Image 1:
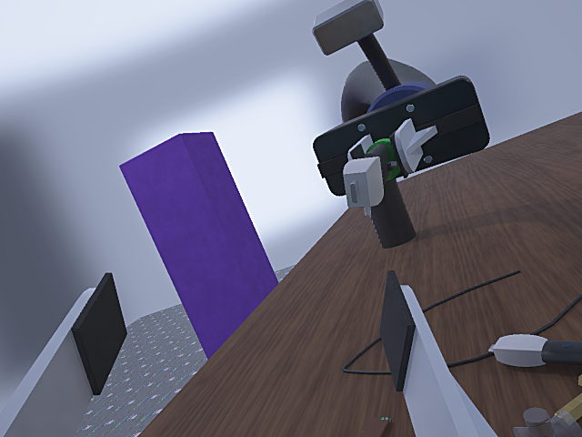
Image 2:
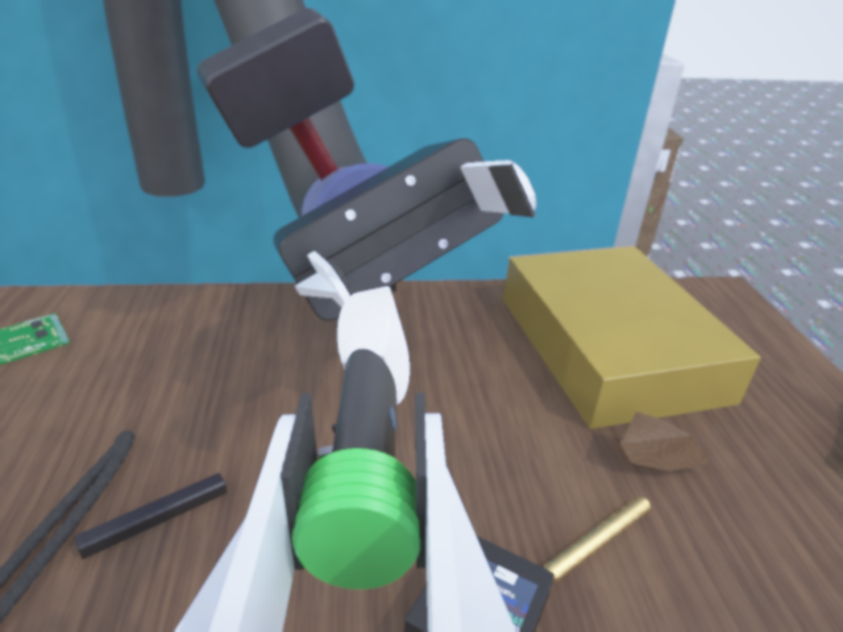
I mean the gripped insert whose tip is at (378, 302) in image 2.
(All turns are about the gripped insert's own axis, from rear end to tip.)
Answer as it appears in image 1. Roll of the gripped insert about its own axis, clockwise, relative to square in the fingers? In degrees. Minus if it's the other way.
13

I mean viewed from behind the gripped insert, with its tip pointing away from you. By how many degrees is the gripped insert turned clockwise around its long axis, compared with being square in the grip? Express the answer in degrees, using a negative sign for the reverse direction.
-13

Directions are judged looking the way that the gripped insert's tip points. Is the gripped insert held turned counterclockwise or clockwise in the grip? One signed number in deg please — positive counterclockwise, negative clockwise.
13
